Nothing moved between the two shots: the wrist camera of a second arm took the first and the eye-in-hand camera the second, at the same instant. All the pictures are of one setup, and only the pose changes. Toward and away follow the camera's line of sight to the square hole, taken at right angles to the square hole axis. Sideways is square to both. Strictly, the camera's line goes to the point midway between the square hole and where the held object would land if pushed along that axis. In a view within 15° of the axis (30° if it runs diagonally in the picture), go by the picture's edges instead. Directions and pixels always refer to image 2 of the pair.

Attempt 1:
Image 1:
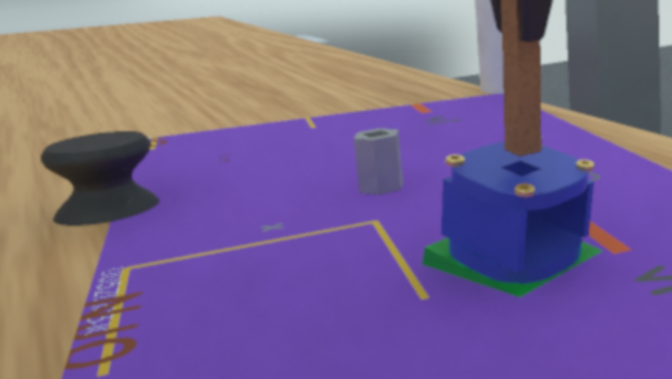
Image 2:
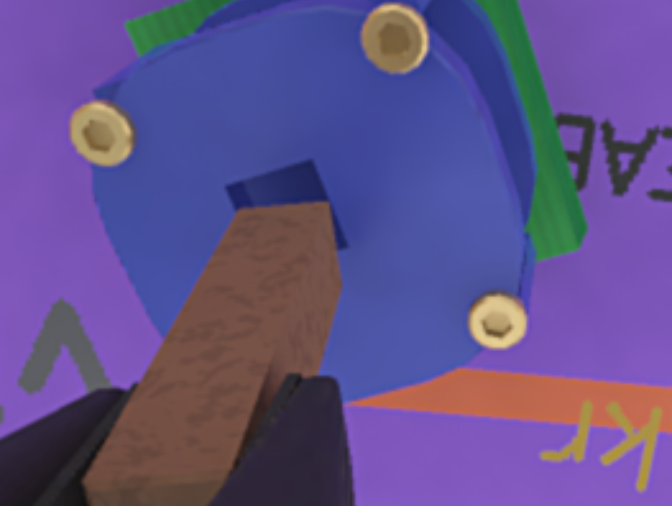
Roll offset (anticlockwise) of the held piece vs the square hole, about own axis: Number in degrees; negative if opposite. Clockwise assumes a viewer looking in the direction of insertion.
-13

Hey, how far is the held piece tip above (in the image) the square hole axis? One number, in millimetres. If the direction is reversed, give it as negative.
-1.3

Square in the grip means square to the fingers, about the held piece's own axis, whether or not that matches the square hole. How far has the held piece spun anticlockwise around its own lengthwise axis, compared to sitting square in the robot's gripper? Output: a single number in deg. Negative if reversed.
0

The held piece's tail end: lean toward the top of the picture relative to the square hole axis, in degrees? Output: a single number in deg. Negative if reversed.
2

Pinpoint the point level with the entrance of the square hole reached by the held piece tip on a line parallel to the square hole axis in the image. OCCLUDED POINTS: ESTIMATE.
(303, 228)

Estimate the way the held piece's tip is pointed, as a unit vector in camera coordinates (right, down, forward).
[-0.05, -0.48, 0.88]

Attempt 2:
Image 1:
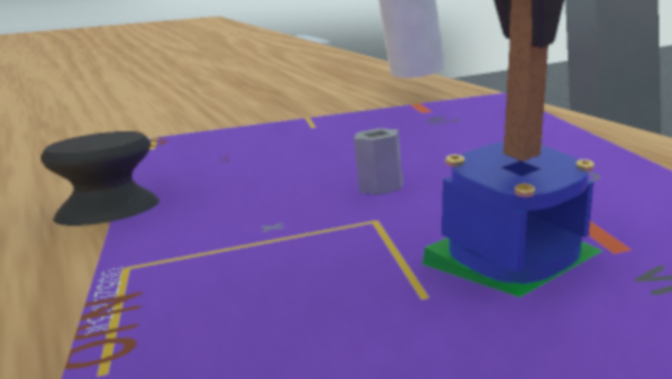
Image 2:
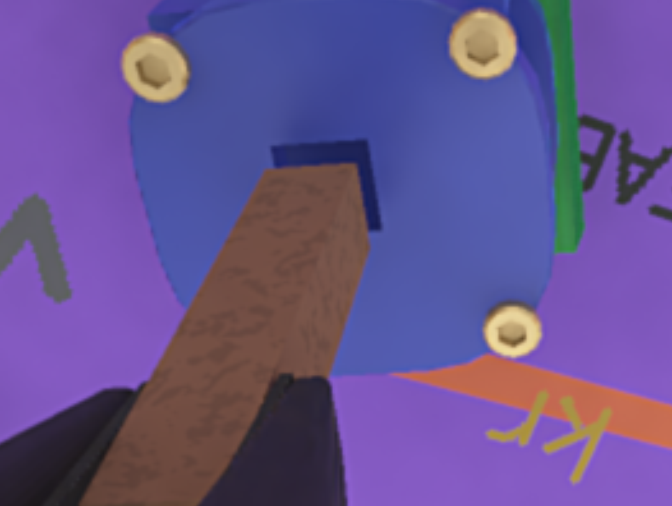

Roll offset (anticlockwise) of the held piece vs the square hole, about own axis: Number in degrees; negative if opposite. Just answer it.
0

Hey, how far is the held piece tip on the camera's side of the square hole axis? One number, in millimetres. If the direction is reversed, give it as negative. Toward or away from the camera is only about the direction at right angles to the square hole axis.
0.0

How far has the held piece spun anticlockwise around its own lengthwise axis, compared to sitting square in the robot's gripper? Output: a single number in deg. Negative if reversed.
0

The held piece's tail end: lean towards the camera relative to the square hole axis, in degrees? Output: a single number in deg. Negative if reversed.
0

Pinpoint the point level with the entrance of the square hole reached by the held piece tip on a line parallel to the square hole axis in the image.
(327, 189)

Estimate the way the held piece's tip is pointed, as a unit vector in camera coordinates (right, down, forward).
[0.02, -0.57, 0.82]
